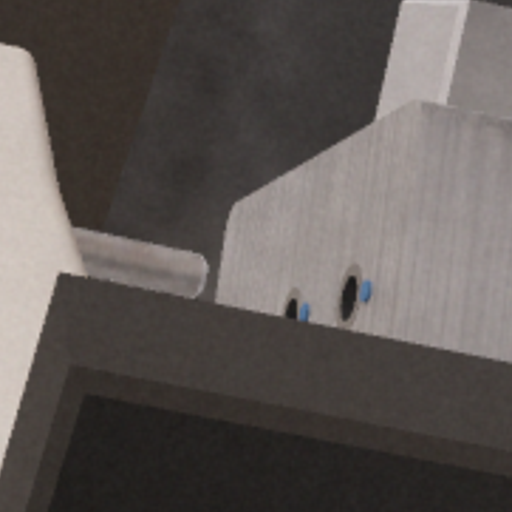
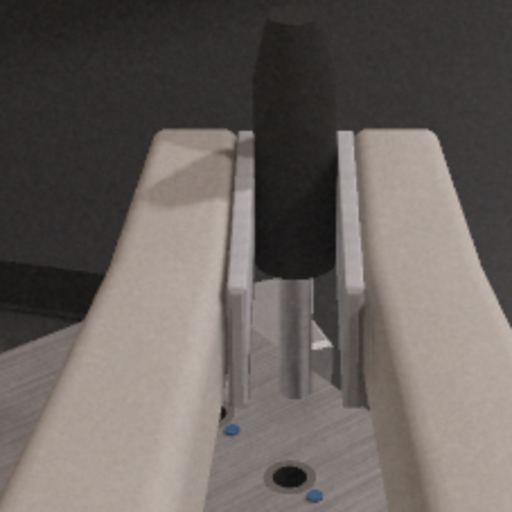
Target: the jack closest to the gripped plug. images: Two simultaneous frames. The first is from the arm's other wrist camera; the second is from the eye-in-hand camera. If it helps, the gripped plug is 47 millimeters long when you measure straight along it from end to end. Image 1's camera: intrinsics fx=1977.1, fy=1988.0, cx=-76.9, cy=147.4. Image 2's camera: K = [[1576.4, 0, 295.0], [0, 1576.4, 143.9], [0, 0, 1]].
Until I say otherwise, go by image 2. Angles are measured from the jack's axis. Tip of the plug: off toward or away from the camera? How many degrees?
Toward, 2°
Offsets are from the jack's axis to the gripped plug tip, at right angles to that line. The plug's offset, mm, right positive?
1 mm
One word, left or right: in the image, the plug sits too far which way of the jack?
right
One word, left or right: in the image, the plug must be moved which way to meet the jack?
left
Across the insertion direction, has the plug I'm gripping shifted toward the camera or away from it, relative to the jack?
It has shifted toward the camera.
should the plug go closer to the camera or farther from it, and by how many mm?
farther from the camera, 3 mm
